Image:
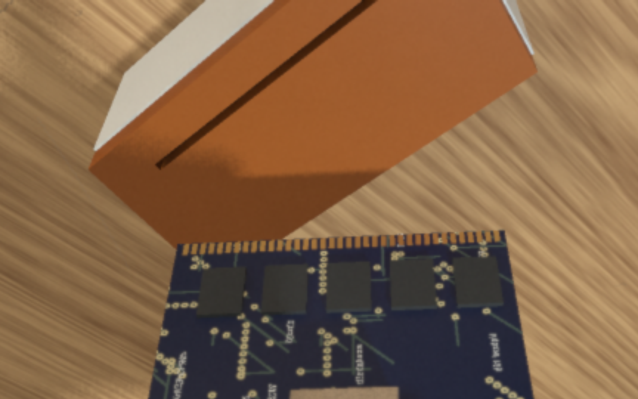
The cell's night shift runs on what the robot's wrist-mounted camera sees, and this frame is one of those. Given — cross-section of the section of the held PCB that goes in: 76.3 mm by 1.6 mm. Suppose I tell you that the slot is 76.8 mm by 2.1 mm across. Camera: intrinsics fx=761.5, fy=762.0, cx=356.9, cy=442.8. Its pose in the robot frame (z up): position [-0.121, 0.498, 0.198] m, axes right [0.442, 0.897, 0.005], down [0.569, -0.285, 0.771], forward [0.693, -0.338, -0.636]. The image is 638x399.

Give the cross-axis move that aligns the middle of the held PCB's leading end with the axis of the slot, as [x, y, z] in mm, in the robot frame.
[-25.1, -8.1, 0.0]
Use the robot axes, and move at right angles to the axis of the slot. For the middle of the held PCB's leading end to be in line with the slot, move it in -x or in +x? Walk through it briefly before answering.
Move right ≈ -20.7 mm, along [0.55, 0.83, 0.00]
Move away from the camera ≈ -16.4 mm, along [0.83, -0.55, 0.00]
x: -20.7 × 0.55 + -16.4 × 0.83 = -25.0 mm
So: -x
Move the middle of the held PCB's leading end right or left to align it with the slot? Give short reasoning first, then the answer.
Leading end at [339, 239], slot at [265, 82]
Gap along the axis ≈ 37.4 mm
Pushed straight in, it lands at [341, 154]
Its miss has a component of 81.5 px right
Scale that way ≈ 3.94 px/mm
Offset = 81.5 / 3.94 = 20.7 mm
So: Left
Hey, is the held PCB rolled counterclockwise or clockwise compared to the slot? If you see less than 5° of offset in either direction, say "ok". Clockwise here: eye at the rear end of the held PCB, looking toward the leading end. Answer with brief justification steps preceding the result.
Across its leading end, its midline runs from [185, 245] to [497, 232]
Matched to the slot, that would run from [226, 305] to [478, 157]
So it's rolled about 33° clockwise
So: Clockwise
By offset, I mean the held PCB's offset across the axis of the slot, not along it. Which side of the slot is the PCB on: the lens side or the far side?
the far side
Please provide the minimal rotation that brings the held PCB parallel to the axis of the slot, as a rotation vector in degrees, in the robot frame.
[-2, -4, 0]
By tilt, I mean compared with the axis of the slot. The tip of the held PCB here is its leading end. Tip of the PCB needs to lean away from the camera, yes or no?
Yes
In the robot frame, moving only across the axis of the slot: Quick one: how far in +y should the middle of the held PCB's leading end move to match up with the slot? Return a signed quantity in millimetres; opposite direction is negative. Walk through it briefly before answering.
Move right ≈ -20.7 mm, along [0.55, 0.83, 0.00]
Move away from the camera ≈ -16.4 mm, along [0.83, -0.55, 0.00]
y: -20.7 × 0.83 + -16.4 × -0.55 = -8.2 mm
So: -8.2
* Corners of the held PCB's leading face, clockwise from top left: [184, 243], [497, 229], [496, 235], [186, 248]
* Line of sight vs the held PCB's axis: 40°
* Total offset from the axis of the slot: 26.4 mm
